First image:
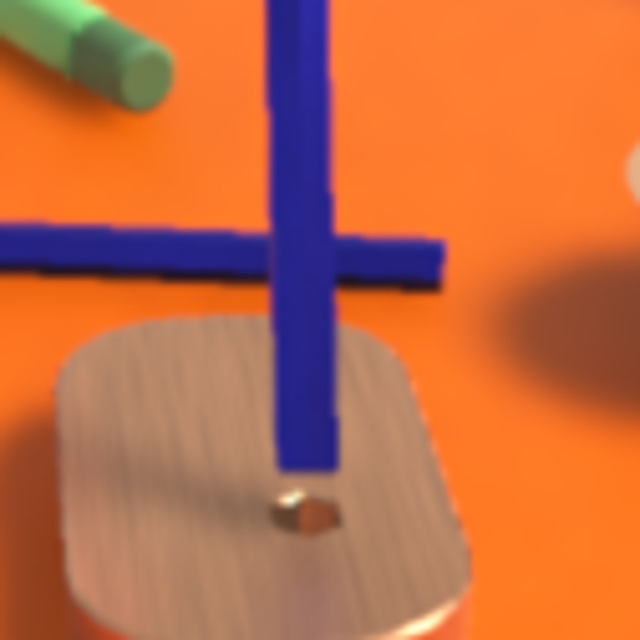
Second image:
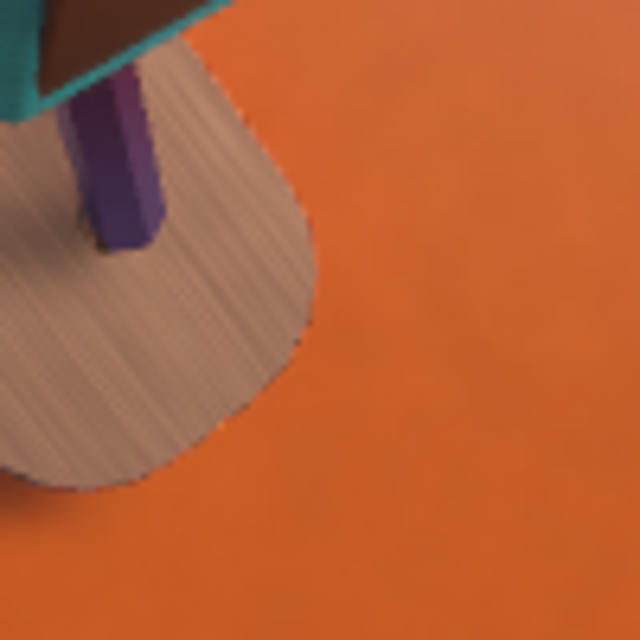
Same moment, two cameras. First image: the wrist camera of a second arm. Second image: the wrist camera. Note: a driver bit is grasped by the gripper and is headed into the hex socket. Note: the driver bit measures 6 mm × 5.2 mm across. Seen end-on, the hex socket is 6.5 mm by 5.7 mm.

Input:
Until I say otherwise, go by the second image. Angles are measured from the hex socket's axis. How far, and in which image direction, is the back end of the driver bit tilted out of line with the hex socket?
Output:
15° to the left
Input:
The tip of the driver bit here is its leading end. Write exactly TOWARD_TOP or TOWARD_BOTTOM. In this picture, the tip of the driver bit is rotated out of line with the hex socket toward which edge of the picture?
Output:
TOWARD_BOTTOM
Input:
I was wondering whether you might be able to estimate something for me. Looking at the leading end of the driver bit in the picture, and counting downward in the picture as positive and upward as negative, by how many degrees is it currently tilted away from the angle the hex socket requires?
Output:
+23°
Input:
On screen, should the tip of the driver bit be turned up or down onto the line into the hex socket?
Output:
up
